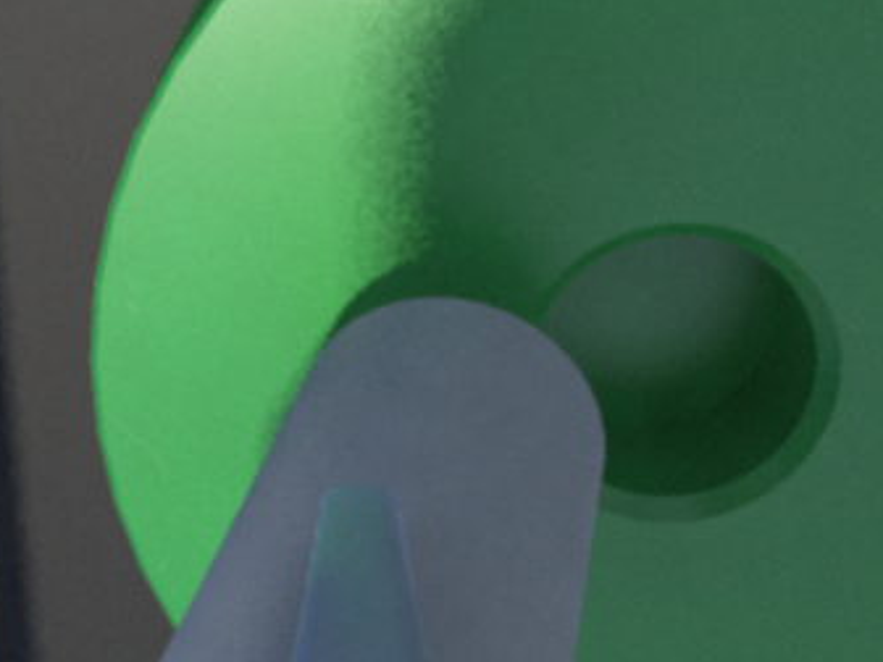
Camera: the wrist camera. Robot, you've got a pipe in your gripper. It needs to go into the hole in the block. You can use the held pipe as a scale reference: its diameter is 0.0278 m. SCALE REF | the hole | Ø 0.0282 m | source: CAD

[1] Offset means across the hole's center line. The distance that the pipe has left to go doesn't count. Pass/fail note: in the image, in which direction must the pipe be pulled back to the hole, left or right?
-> Right
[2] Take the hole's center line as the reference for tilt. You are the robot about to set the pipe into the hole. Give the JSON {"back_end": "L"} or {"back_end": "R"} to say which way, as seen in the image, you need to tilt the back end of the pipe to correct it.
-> {"back_end": "R"}
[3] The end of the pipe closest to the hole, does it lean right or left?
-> It leans right.
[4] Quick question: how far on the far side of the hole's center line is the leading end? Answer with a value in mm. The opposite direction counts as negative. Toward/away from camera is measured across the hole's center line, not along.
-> -6.3
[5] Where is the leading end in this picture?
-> (448, 437)
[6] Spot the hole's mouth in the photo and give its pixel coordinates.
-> (676, 377)
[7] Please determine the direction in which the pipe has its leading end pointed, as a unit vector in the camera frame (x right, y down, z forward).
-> [0.21, -0.35, 0.91]
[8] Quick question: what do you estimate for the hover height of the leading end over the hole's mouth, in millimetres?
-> 13.2
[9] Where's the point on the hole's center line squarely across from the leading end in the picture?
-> (703, 440)
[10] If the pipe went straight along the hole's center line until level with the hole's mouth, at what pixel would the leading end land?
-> (441, 375)
